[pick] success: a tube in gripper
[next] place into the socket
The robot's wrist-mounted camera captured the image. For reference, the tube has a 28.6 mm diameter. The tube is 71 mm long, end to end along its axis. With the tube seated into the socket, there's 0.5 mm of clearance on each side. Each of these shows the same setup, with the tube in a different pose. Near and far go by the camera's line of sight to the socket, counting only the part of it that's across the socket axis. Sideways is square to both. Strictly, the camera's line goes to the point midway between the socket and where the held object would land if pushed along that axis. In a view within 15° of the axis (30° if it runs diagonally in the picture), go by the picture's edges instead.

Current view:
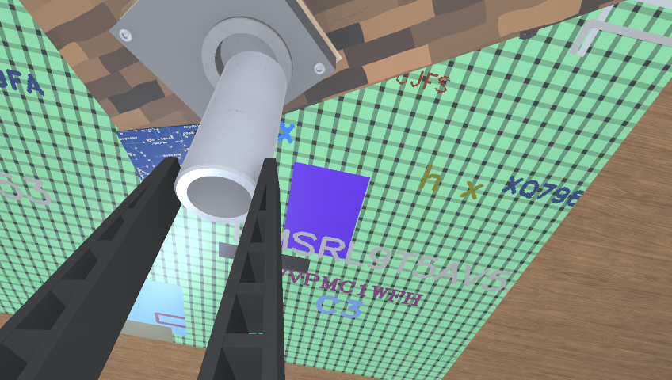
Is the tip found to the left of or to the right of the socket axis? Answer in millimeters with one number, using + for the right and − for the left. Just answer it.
6.3
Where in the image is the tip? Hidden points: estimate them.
[255, 81]
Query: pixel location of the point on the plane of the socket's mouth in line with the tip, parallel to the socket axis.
[258, 73]
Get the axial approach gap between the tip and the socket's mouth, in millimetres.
8.2 mm

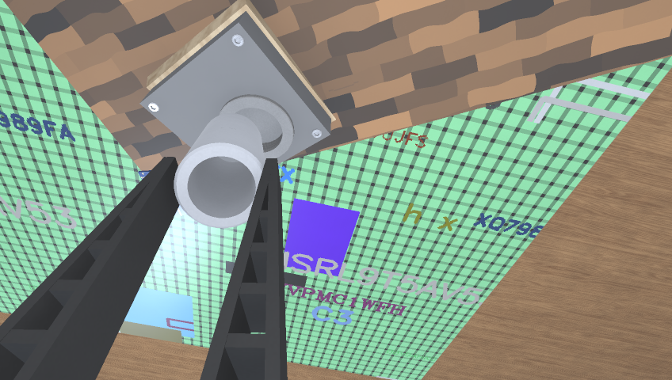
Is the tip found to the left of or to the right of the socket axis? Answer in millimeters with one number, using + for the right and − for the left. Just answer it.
-9.2
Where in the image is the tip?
[232, 142]
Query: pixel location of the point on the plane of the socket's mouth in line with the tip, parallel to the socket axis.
[241, 119]
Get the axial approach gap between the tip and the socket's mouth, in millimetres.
21.2 mm

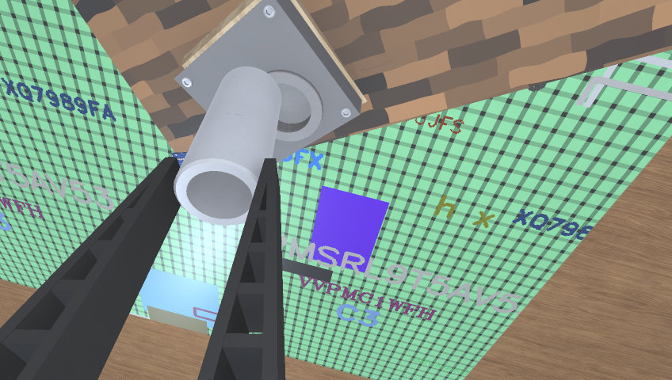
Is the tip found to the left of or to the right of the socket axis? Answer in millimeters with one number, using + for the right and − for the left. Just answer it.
-17.4
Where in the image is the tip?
[250, 96]
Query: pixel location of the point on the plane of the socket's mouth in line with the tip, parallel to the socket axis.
[263, 76]
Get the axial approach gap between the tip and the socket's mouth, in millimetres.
22.3 mm

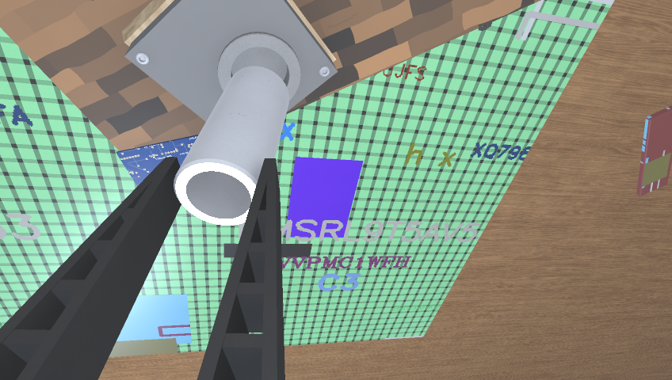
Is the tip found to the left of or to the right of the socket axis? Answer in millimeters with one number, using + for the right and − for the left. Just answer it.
-2.4
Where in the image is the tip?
[258, 95]
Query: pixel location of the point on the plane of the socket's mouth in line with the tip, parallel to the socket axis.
[256, 76]
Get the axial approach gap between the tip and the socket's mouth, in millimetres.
21.1 mm

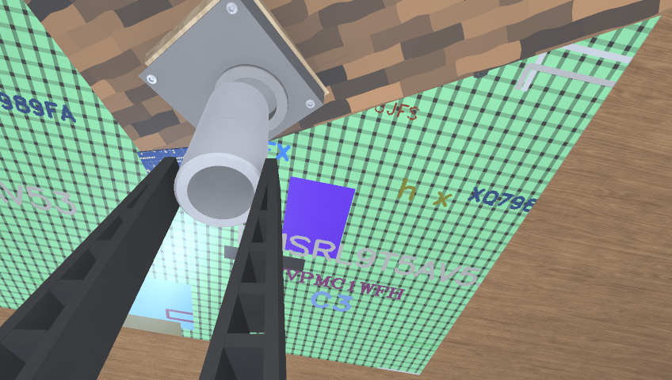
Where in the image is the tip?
[238, 111]
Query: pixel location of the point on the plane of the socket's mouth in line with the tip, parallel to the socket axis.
[250, 82]
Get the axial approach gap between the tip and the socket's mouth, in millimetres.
32.4 mm

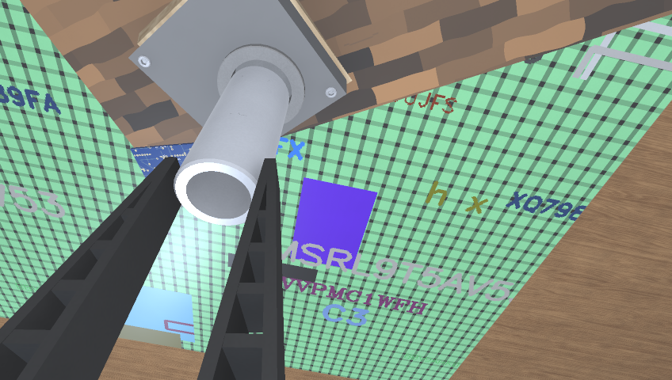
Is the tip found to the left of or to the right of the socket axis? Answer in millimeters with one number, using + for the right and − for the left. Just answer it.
0.0
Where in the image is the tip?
[258, 95]
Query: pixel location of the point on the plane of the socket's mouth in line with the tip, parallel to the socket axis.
[261, 90]
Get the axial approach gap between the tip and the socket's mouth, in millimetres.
5.9 mm

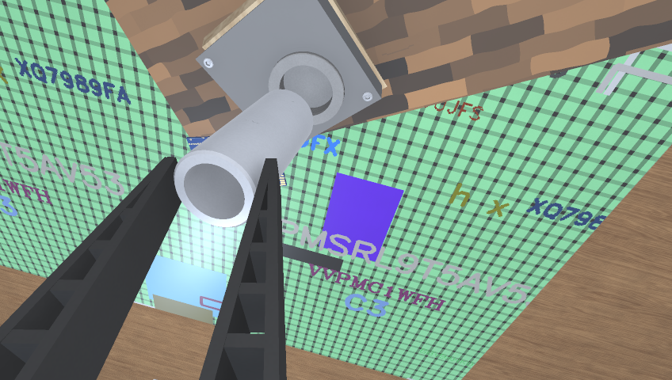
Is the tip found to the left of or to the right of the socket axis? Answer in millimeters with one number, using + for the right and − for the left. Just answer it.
-4.5
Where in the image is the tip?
[284, 118]
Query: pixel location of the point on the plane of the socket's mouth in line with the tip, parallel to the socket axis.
[296, 91]
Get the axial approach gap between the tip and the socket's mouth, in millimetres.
30.2 mm

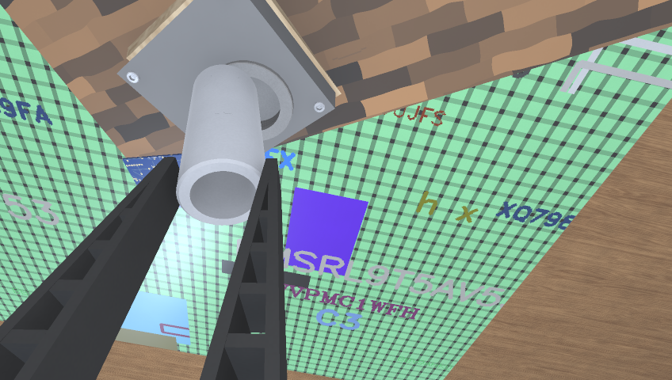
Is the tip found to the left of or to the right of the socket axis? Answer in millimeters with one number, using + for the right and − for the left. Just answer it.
-11.6
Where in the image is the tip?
[225, 94]
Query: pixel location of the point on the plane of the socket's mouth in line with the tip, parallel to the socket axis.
[227, 91]
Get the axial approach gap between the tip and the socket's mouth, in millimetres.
3.5 mm
